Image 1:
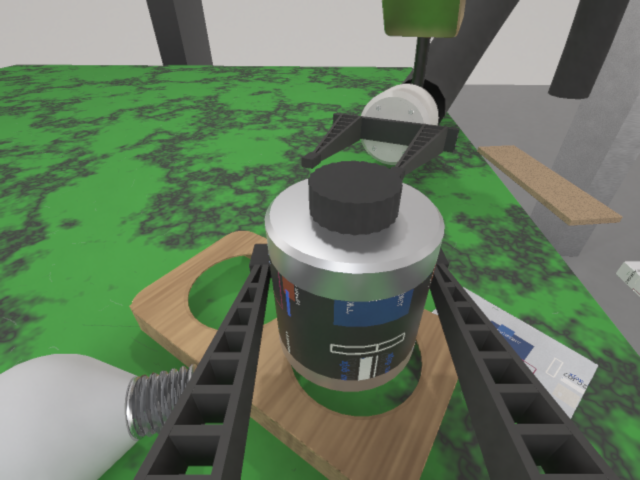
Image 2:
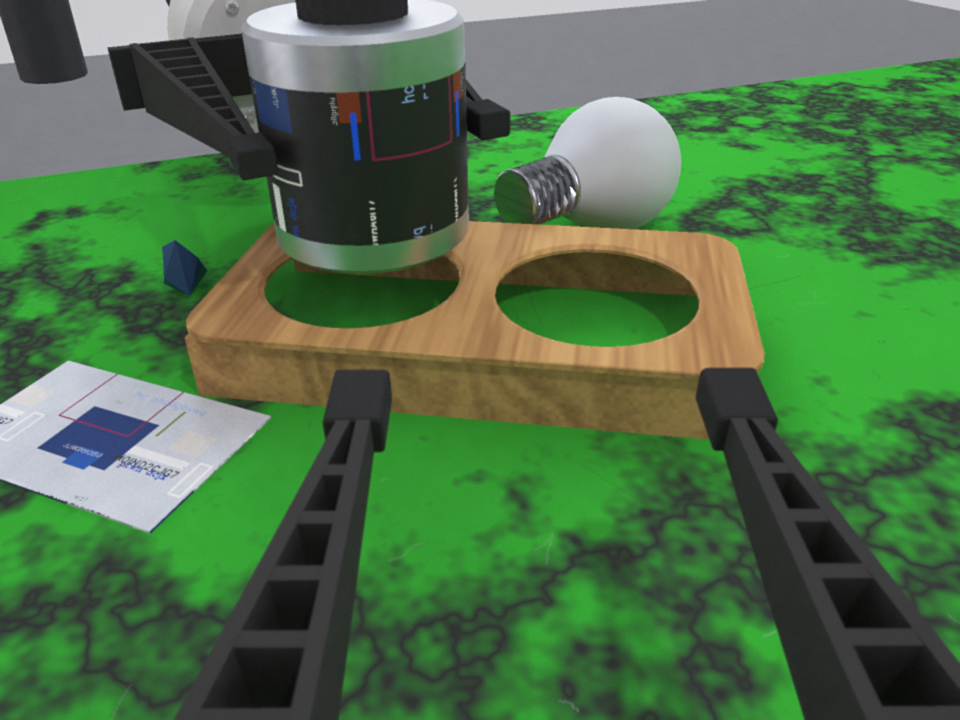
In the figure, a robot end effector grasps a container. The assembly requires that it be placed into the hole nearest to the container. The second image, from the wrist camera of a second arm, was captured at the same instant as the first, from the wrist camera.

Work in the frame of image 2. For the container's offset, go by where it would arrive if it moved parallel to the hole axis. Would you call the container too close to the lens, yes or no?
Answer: No
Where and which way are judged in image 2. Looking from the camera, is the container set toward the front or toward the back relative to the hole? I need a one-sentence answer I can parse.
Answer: It is set toward the back.
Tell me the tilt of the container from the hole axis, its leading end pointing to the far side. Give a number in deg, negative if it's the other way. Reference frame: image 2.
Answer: 0
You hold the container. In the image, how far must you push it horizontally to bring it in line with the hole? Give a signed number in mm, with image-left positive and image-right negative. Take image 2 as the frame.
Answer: +5 mm
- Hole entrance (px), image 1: x=355, y=348
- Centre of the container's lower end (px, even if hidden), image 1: x=345, y=330
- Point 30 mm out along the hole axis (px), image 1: x=359, y=309
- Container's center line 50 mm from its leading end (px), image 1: x=350, y=251
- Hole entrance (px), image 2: x=362, y=275
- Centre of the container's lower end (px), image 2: x=374, y=232
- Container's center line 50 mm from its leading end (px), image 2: x=359, y=83
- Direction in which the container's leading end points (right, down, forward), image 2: [0.01, 0.83, 0.55]
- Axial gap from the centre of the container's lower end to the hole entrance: 15 mm
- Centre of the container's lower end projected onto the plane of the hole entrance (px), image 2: x=377, y=272
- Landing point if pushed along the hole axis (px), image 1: x=344, y=348
